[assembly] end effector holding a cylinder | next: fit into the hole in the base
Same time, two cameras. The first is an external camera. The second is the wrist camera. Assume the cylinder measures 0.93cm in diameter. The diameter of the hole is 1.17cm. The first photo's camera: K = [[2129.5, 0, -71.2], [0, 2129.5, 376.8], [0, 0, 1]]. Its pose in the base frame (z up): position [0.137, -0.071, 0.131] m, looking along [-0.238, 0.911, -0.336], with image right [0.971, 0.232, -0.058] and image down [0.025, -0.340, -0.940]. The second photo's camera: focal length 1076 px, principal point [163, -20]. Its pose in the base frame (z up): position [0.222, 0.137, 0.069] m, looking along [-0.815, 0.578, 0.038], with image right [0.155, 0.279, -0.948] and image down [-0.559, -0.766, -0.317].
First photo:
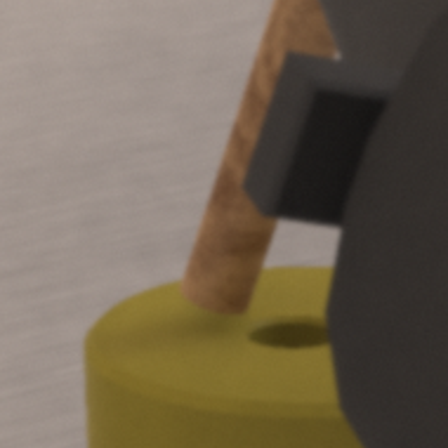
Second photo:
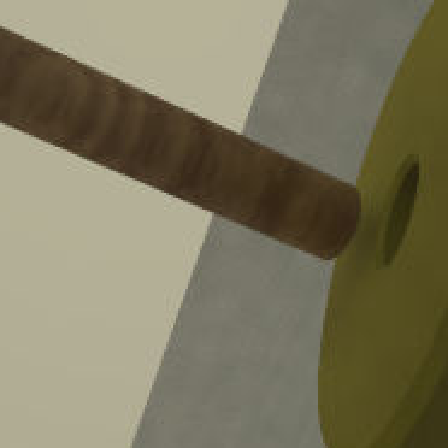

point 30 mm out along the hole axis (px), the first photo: [293, 102]
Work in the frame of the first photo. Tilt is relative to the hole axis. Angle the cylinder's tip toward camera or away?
toward
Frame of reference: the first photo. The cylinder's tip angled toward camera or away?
away
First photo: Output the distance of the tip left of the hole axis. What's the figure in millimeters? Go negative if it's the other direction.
+10.2
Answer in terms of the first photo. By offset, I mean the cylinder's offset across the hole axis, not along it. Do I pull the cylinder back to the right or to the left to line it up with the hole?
right
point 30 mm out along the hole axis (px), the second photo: [133, 122]
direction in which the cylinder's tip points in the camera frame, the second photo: [0.87, 0.42, 0.26]
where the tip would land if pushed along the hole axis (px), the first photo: [214, 326]
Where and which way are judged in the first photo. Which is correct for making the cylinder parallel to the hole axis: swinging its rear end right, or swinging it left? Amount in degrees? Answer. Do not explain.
17.8° left
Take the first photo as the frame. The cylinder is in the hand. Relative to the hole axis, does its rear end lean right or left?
right
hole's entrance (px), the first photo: [293, 331]
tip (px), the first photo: [214, 297]
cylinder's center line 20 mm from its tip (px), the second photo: [189, 157]
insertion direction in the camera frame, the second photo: [0.95, 0.32, -0.04]
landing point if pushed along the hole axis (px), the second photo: [369, 233]
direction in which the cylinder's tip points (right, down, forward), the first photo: [-0.23, 0.86, 0.46]
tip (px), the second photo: [337, 222]
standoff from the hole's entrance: 3.9 mm
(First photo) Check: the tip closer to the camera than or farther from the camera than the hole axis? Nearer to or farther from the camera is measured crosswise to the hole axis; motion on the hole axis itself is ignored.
farther
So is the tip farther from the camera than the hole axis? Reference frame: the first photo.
yes
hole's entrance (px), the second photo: [396, 211]
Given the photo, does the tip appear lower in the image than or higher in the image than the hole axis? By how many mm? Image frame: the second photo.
3.2 mm lower
